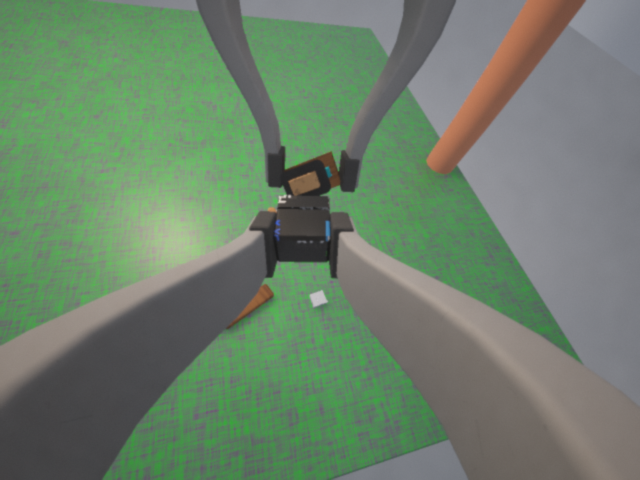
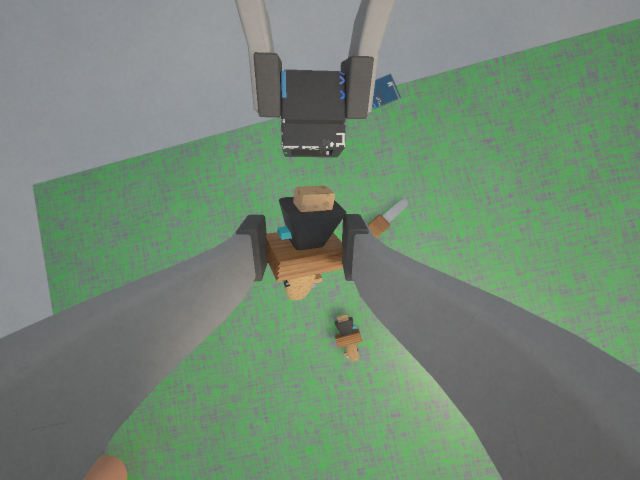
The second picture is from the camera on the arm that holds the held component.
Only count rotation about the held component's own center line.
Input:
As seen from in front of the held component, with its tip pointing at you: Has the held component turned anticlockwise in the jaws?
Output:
yes
